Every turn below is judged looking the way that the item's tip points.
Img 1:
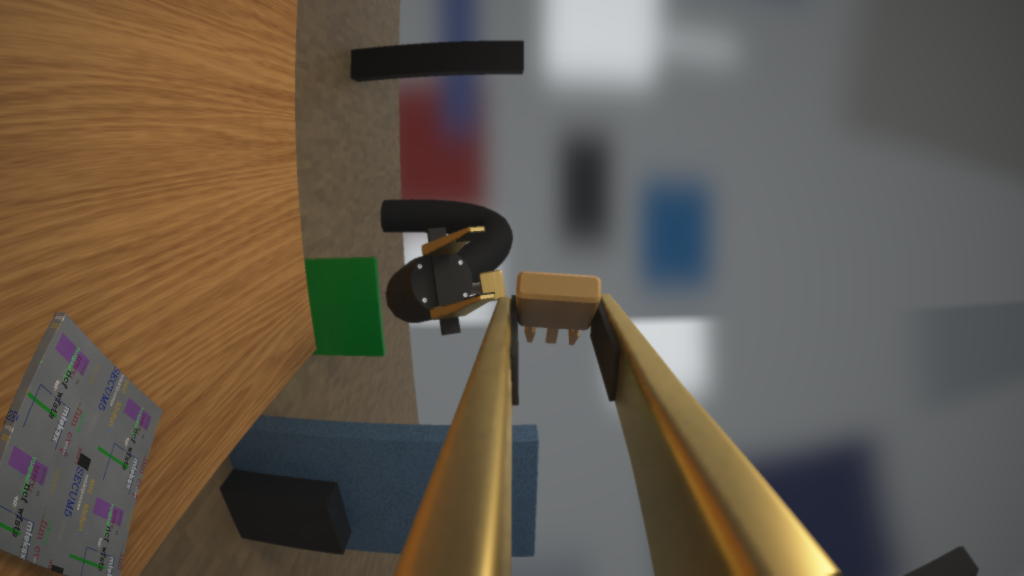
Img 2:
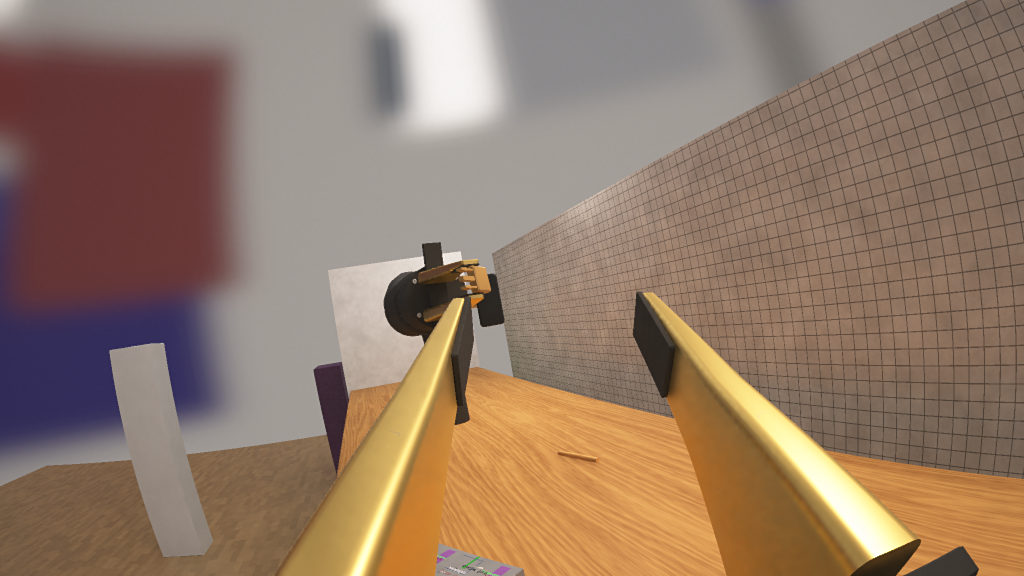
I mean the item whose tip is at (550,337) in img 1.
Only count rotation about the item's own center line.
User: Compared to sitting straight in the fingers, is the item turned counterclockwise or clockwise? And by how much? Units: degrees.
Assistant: Clockwise, 6°
